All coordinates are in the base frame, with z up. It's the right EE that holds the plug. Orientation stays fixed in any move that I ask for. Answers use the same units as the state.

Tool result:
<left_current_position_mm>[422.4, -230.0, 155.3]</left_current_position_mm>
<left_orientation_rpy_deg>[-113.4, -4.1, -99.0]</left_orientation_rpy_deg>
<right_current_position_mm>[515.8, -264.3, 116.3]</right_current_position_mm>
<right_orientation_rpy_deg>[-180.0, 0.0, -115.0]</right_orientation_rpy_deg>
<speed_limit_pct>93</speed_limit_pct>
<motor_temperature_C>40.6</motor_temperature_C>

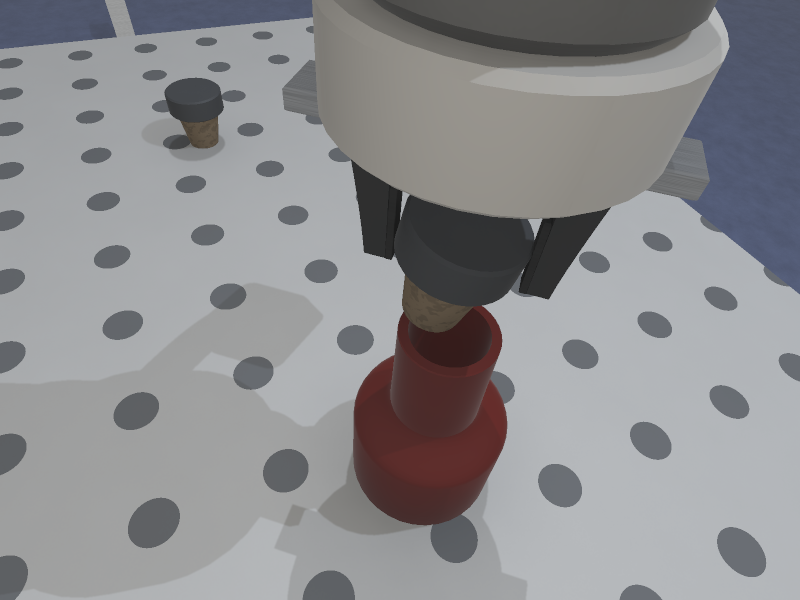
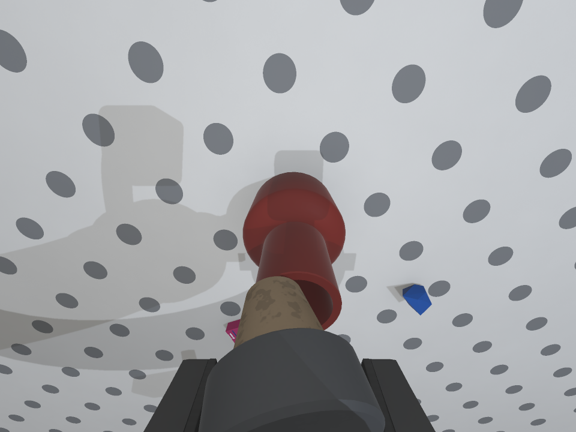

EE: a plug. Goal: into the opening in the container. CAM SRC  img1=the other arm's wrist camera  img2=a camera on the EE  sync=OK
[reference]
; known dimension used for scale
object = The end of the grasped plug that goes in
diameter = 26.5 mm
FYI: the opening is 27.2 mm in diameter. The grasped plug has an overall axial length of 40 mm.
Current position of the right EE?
[515.8, -264.3, 116.3]
